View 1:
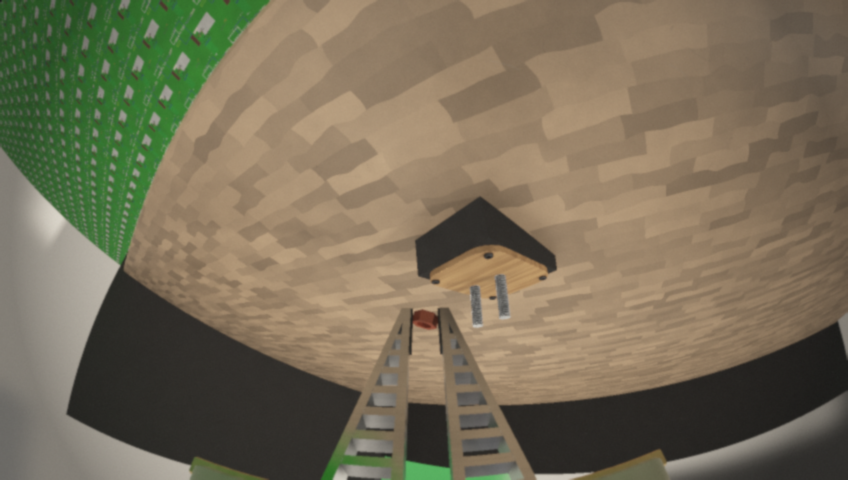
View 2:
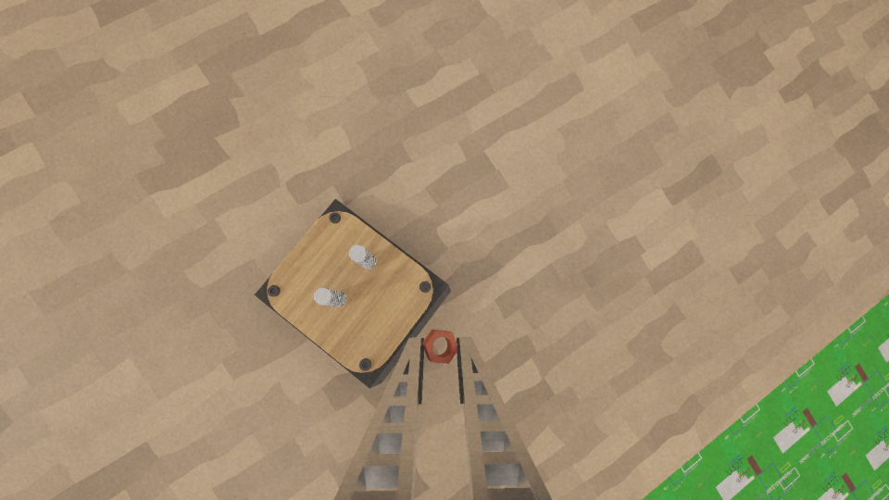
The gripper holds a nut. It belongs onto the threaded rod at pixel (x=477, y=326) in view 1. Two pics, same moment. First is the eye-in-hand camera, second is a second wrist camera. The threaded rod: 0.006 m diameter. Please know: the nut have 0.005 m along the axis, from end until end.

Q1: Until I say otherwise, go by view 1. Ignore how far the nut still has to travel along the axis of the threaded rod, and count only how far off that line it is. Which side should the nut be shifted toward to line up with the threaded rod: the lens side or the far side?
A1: the far side
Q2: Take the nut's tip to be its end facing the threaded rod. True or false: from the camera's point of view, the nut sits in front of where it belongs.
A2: True
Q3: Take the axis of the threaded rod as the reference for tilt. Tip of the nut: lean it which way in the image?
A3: Left
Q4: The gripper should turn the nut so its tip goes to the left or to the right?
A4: So the tip goes to the left.
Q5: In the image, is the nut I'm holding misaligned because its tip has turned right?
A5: Yes
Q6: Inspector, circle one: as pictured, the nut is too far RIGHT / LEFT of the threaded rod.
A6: Left
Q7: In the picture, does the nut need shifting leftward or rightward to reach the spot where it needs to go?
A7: It needs shifting rightward.
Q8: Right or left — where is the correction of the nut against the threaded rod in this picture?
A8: Right
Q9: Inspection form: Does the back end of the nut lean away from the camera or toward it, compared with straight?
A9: The back end leans 6.1° toward the camera.
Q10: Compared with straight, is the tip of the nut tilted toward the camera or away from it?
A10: The tip is tilted 6.1° away from the camera.
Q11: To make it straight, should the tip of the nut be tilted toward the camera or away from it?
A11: The tip should be tilted 6.1° toward the camera.
